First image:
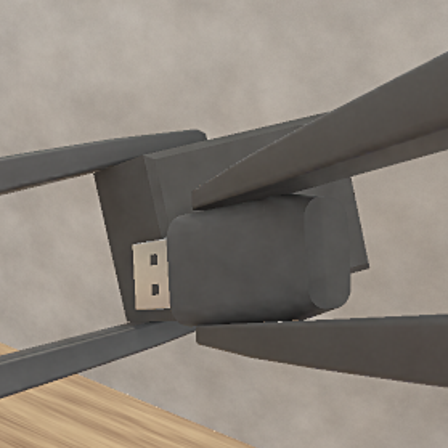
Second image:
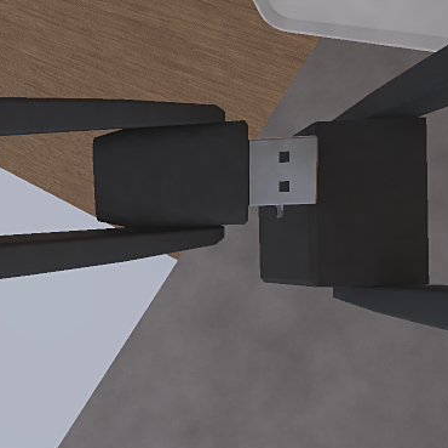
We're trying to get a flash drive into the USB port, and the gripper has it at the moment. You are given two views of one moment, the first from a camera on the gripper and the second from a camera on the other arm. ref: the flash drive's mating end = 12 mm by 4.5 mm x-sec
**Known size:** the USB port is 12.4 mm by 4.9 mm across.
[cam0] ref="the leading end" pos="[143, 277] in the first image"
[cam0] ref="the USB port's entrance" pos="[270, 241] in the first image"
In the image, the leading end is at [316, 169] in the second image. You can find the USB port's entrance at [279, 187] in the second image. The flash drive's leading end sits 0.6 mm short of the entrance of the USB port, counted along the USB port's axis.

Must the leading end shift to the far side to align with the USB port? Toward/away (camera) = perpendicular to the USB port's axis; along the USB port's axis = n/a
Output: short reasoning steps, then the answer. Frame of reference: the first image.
The first image: leading end at [143, 277], USB port at [270, 241]
The second image: leading end at [316, 169], USB port at [279, 187]
Let g be the gap along the axis, d the offset away from the first image's camera, and s the offset downward in the first image
s ≈ 3.3 mm
In the first image it looks -21.9 mm out along the axis: 0.58 g + 0.81 d - 0.01 s = -21.9
In the second image it looks -6.3 mm out along the axis: 0.97 g + 0.25 d = -6.3
Solving: g = 0.6 mm, d = -27.4 mm
Final answer: yes

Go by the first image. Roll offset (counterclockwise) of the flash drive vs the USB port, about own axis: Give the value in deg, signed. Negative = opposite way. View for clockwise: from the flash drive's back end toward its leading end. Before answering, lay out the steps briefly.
Across its leading end, its midline runs from [141, 244] to [145, 309]
Matched to the USB port, that would run from [136, 244] to [150, 309]
So it's rolled about 11° clockwise
Final answer: -11

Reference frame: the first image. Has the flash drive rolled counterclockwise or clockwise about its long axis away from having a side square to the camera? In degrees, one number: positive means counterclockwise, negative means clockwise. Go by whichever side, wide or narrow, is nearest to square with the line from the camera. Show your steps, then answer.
Across its leading end, its midline runs from [141, 244] to [145, 309]
Square to the camera, that would run from [139, 244] to [147, 309]
So it's rolled about 5° clockwise
Final answer: -5

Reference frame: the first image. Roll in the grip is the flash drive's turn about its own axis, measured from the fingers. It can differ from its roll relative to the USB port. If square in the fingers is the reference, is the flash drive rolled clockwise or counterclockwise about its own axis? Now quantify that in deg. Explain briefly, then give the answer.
Across its leading end, its midline runs from [141, 244] to [145, 309]
Square in the fingers, that would run from [142, 244] to [144, 309]
So it's rolled about 1° counterclockwise
Final answer: 1° counterclockwise

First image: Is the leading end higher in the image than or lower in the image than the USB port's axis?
lower

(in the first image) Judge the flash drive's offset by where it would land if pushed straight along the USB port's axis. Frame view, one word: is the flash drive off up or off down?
down

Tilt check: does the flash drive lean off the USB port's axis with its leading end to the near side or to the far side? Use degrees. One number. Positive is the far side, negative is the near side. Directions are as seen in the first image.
-11

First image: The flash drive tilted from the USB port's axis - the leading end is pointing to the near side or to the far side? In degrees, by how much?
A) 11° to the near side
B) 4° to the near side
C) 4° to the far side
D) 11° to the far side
A

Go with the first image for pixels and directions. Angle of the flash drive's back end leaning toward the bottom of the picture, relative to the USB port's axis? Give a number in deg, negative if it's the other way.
0
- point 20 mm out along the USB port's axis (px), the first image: [345, 229]
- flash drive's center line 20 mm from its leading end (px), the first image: [224, 266]
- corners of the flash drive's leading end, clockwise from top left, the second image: [315, 135], [318, 136], [317, 203], [314, 201]
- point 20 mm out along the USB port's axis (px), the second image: [187, 191]
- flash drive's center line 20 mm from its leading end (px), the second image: [203, 174]
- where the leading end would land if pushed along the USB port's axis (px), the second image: [319, 169]
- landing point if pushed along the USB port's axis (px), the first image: [141, 277]

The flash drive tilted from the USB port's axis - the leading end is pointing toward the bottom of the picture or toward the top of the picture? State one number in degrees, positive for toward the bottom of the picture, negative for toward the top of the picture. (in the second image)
0
